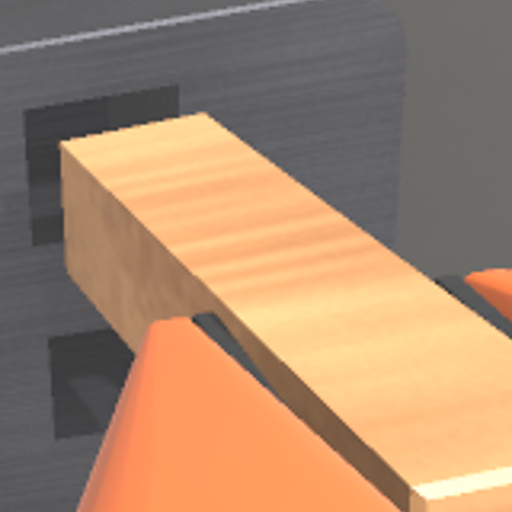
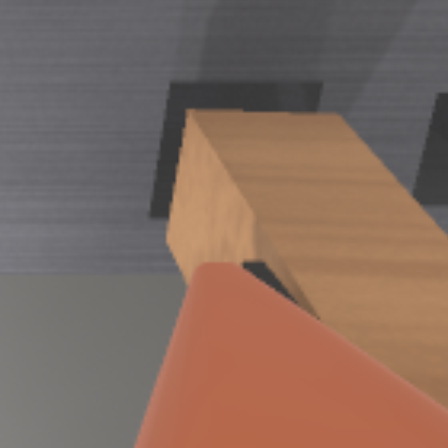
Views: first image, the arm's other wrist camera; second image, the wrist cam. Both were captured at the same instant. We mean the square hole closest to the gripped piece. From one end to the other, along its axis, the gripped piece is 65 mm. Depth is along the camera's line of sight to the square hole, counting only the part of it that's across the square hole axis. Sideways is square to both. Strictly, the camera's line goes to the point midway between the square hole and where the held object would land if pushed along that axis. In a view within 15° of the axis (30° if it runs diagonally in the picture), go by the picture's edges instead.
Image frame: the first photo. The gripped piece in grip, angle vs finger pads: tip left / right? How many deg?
left, 5.4 degrees
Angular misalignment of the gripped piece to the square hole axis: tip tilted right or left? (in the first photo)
left
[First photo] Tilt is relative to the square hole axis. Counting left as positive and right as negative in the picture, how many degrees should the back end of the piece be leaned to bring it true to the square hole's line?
5.4°
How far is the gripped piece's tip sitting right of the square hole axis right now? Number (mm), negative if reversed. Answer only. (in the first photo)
0.9
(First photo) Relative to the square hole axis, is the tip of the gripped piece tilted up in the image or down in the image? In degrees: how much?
down, 0.8 degrees
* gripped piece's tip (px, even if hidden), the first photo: (131,191)
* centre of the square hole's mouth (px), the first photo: (103,167)
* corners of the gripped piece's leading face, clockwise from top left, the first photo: (64,144), (194,118), (195,236), (70,262)
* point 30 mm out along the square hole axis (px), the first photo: (196,289)
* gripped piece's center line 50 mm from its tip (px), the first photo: (393,440)
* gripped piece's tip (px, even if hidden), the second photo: (248,176)
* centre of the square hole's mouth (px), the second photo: (233,151)
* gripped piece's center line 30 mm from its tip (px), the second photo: (337,310)
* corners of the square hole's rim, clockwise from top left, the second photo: (170,81), (323,80), (294,219), (148,219)
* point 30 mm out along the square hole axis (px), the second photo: (346,276)
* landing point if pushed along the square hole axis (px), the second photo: (225,151)
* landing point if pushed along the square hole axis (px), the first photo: (111,166)
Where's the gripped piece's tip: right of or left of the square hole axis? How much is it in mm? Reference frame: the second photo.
left, 0.6 mm
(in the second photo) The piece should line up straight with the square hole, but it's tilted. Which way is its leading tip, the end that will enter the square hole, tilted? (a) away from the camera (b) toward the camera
a
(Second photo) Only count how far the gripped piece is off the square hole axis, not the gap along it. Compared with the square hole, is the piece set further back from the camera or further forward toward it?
Further forward
